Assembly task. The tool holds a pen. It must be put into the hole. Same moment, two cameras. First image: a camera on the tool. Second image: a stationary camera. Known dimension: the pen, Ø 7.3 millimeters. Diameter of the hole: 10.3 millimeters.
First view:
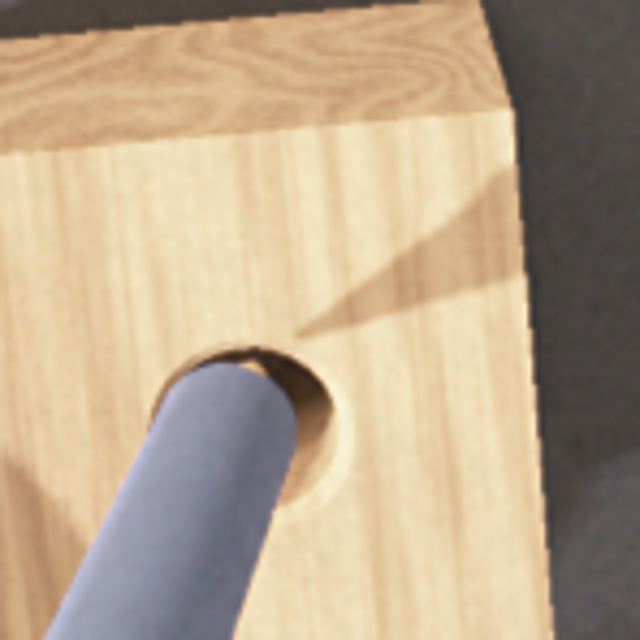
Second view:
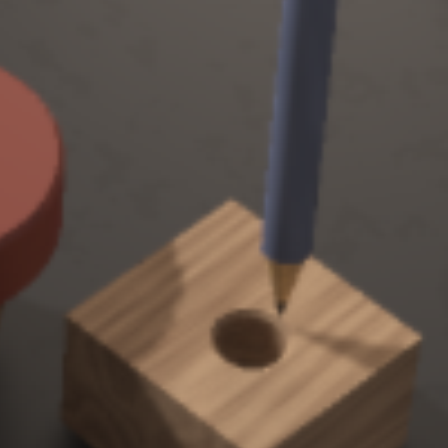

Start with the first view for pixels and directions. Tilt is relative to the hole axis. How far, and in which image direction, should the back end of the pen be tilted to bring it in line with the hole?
7° to the right

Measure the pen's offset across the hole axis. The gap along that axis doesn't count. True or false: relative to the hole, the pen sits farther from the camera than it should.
False

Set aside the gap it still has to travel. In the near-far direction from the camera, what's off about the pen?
It's too near the camera.

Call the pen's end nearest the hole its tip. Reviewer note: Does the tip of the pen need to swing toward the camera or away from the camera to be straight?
The tip needs to swing 7° toward the camera.

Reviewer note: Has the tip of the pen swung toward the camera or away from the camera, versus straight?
The tip has swung 7° away from the camera.
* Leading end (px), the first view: (254, 367)
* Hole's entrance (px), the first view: (251, 436)
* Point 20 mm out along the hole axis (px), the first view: (251, 606)
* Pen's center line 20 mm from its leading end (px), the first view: (204, 486)
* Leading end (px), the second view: (280, 313)
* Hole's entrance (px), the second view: (251, 339)
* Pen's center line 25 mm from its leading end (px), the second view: (294, 170)
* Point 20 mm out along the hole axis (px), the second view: (261, 241)
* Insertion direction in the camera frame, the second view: [-0.04, 0.64, 0.77]
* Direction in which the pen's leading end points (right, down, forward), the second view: [-0.05, 0.76, 0.65]
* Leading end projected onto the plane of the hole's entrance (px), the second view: (279, 323)
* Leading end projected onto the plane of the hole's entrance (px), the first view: (254, 352)

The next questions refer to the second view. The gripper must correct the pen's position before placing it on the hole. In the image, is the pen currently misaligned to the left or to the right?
To the right

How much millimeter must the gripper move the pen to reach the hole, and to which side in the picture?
3.7 mm to the left
